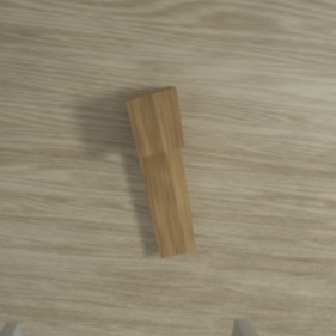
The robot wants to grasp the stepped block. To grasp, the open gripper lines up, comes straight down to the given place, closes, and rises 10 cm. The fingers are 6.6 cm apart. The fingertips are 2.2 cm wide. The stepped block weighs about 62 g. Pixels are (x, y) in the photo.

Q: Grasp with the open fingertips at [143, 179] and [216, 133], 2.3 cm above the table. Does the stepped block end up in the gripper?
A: No
